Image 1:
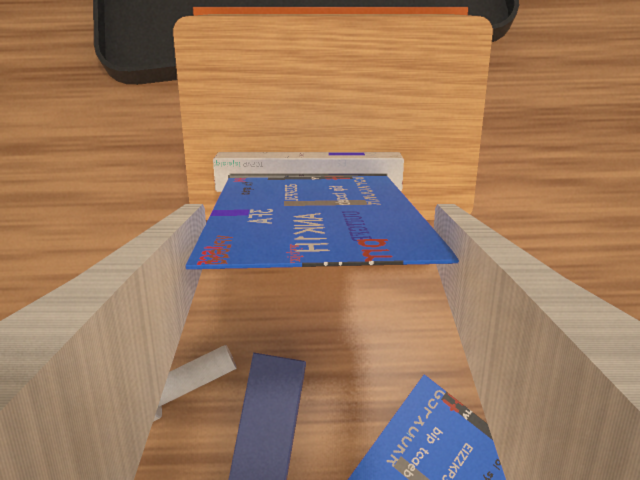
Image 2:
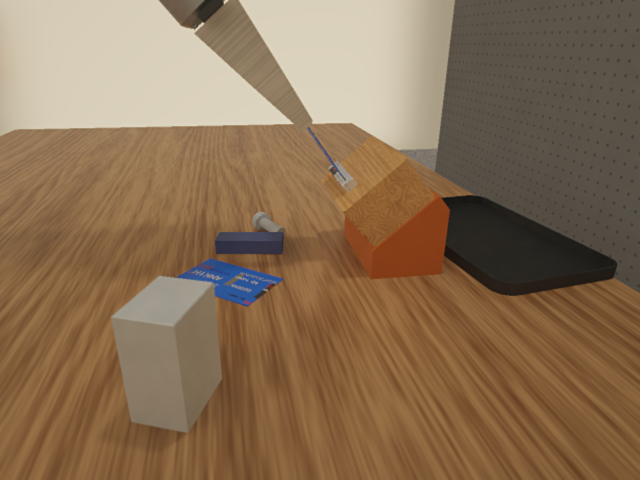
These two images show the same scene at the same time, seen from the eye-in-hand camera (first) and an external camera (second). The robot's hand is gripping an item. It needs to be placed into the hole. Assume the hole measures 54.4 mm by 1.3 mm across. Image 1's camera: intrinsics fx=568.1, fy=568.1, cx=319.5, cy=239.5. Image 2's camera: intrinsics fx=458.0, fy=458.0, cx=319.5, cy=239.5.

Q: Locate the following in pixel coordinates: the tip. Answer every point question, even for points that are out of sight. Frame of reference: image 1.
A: [308, 178]

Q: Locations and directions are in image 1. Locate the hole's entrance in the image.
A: [308, 175]

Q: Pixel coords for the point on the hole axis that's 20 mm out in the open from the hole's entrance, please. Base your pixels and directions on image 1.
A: [307, 193]

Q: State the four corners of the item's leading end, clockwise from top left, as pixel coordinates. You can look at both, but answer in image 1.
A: [232, 177], [383, 175], [383, 178], [232, 180]

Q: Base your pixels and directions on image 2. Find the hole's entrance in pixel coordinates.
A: [339, 172]

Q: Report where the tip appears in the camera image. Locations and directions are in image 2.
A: [337, 170]

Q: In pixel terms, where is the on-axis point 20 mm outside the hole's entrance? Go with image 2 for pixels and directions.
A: [326, 157]

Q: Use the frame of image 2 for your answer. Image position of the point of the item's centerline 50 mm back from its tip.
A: [308, 128]

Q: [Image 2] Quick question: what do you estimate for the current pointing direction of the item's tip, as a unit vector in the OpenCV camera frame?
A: [0.54, 0.69, 0.47]

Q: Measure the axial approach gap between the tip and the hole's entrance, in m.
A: 0.0029 m

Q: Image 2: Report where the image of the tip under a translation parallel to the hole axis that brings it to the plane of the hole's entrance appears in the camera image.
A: [339, 172]

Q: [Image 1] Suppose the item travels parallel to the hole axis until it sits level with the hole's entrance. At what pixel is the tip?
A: [308, 175]

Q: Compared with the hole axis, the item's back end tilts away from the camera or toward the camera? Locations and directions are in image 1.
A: toward

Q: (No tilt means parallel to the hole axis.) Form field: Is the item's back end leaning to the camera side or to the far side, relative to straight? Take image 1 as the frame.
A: The back end leans 5.3° to the camera side.

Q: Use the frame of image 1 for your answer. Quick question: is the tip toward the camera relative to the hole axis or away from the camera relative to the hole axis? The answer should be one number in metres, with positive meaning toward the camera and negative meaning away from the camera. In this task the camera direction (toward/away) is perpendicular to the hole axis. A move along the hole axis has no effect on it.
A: -0.0001

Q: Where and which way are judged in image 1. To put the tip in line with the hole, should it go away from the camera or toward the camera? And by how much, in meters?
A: toward, 0.0001 m

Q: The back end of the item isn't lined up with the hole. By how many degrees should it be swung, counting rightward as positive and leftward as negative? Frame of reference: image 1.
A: -2.9°

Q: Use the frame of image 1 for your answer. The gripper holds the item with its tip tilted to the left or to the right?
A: The tip is tilted to the left.

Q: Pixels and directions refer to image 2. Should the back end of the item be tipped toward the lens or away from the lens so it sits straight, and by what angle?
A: Away from the lens, 3.3°

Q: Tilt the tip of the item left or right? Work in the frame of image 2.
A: Right

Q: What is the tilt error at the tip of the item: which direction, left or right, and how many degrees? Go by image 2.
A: Left, 5.1°
